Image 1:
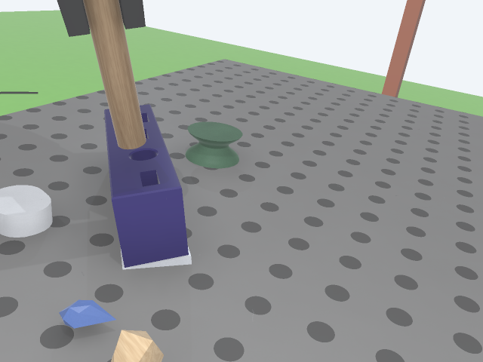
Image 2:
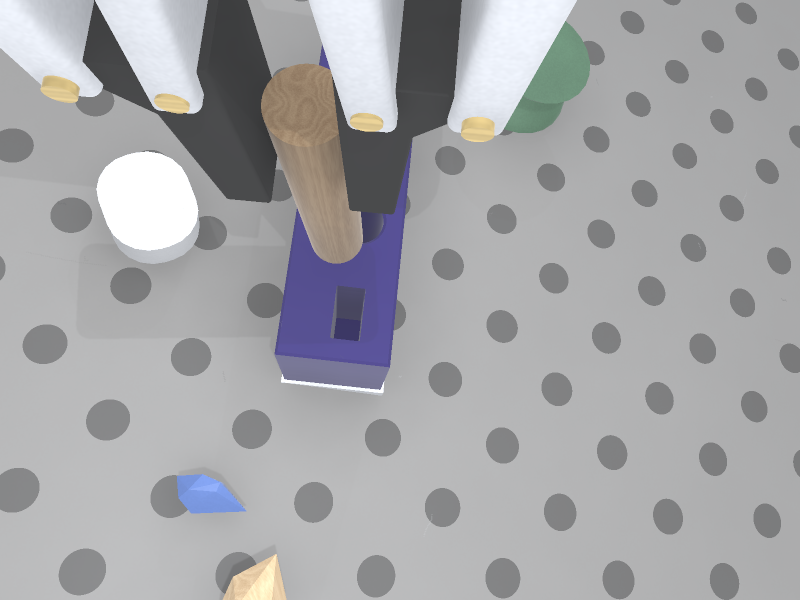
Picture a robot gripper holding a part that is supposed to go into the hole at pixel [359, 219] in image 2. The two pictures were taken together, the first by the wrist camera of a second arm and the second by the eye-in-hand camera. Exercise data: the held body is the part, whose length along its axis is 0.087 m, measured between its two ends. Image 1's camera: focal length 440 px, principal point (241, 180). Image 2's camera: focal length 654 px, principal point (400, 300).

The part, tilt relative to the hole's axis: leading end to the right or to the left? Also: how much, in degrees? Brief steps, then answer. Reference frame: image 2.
Leading end at (336, 238)
50 mm back along its center line: (323, 179)
If it were straight, that would be at (338, 158)
The difference has a component of 13.2 px to the left
At about 4.24 px/mm, that's 13.2 / 4.24 = 3.1 mm
Its back end leans asin(3.1 / 50) = 4° that way, so its leading end points to the right
So: right, 4 deg

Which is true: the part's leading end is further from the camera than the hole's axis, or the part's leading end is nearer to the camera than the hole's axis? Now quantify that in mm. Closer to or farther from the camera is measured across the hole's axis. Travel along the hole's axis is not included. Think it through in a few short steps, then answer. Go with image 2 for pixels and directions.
Image 2: leading end at (336, 238), hole at (359, 219)
Image 1: leading end at (132, 142), hole at (143, 154)
Let g be the gap along the axis, d the offset away from image 2's camera, and s the offset to the right in image 2
s ≈ -6.9 mm
In image 2 it looks -6.4 mm out along the axis: 0.41 g + 0.91 d + 0.03 s = -6.4
In image 1 it looks 7.7 mm out along the axis: 0.91 g + 0.41 d + 0.04 s = 7.7
Solving: g = 14.8 mm, d = -13.5 mm
So: nearer, 13.5 mm

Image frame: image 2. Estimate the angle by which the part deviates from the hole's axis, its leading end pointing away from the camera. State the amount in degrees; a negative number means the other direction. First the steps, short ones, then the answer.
If it were straight, the part would be seen about 22° from end-on
It's seen about 16° from end-on
Its back end leans 22 - 16 = 6° nearer to the camera, so its leading end points further from the camera
So: 6

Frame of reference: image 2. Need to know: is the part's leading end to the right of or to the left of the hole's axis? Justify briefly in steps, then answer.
Leading end at (336, 238), hole at (359, 219)
Gap along the axis ≈ 14.8 mm
Pushed straight in, it lands at (336, 255)
Its miss has a component of 20.7 px to the left
Scale that way ≈ 2.98 px/mm
Offset = 20.7 / 2.98 = 6.9 mm
So: left
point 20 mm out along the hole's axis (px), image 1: (139, 124)
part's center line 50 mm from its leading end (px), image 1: (113, 57)
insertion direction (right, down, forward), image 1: [0.02, 0.88, 0.48]
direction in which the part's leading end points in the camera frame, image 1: [0.04, 0.81, 0.59]
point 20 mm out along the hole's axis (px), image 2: (361, 193)
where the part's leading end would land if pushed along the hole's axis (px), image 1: (135, 164)

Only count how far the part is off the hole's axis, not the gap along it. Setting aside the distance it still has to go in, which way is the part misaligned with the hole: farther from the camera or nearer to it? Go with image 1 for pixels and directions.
Nearer

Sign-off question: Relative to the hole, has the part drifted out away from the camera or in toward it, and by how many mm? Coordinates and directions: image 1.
In toward the camera, 14.0 mm
